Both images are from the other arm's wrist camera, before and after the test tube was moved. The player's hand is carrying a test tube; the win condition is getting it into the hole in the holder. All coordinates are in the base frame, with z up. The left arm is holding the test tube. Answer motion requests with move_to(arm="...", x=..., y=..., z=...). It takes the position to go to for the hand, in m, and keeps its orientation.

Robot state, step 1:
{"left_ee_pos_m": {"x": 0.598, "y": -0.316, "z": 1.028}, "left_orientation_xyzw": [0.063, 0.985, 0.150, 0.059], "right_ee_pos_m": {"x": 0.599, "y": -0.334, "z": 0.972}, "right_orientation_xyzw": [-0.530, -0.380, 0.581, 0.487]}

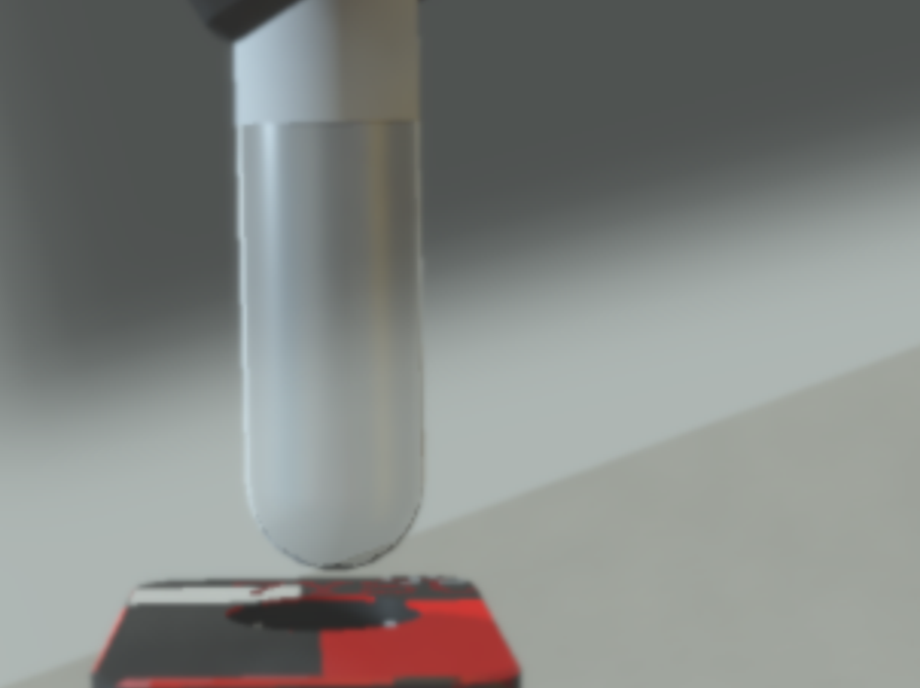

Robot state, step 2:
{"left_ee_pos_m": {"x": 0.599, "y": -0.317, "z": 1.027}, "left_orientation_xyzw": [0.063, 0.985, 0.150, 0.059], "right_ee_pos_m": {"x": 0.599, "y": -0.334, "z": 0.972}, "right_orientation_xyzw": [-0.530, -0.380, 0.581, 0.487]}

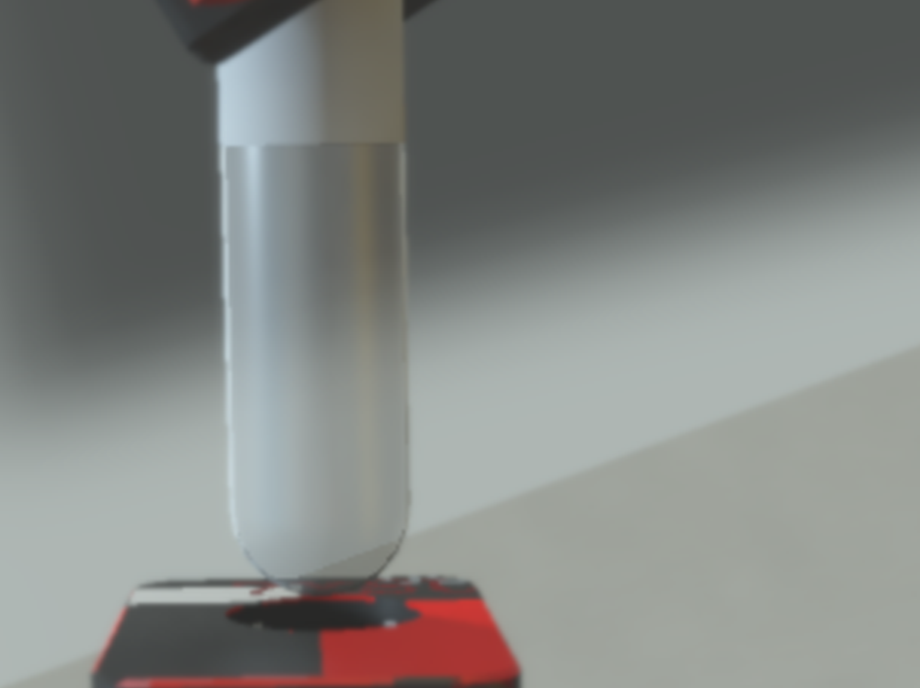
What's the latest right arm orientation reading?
[-0.530, -0.380, 0.581, 0.487]
